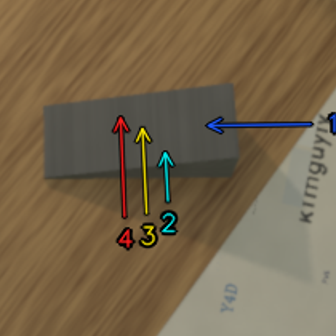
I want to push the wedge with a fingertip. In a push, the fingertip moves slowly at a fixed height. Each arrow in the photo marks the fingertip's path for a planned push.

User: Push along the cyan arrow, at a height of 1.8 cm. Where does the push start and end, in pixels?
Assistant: From [168, 201] to [165, 152]

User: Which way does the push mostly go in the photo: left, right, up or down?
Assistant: up

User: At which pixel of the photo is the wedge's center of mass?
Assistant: [163, 134]

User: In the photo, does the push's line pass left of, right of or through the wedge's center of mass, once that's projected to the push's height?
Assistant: Through it

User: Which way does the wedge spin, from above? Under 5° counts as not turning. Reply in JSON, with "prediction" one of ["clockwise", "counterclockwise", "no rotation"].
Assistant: {"prediction": "no rotation"}
